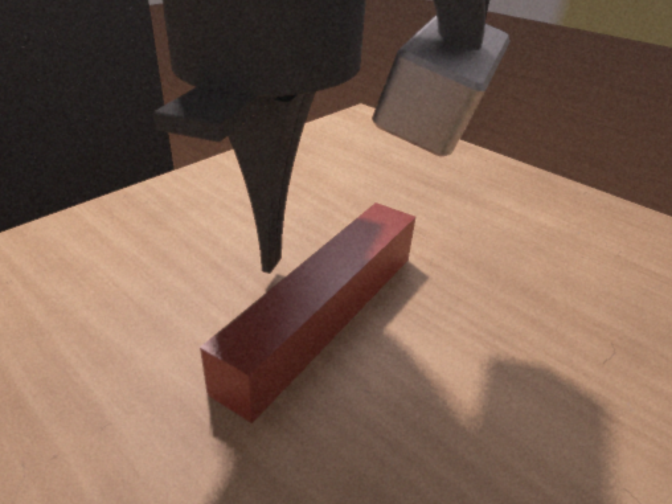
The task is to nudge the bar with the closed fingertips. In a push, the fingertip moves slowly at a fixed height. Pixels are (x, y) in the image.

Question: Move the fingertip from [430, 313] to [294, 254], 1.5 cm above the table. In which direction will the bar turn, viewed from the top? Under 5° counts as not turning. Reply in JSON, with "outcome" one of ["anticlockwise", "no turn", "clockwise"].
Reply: {"outcome": "anticlockwise"}
